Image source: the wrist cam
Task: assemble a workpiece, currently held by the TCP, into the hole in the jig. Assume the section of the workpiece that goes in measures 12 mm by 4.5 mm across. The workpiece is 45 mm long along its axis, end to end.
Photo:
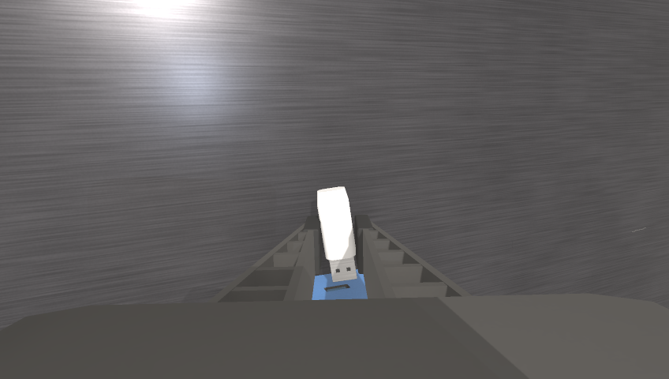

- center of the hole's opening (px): (337, 287)
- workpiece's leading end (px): (344, 278)
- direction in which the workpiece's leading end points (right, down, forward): [0.15, 0.97, 0.19]
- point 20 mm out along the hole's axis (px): (336, 248)
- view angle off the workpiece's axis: 65.9°
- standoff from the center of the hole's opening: 4 mm
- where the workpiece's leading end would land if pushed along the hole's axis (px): (345, 286)
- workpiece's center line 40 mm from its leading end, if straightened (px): (343, 198)
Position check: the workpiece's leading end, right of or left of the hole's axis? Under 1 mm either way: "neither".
right
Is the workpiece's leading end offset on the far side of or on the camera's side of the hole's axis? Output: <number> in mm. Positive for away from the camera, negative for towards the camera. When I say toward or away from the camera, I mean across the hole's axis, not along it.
1
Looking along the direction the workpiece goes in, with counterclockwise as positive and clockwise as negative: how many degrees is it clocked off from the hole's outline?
-19.9°
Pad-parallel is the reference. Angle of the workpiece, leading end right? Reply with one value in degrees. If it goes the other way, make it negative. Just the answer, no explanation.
7.2
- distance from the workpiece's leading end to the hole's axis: 4 mm
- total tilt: 7.5°
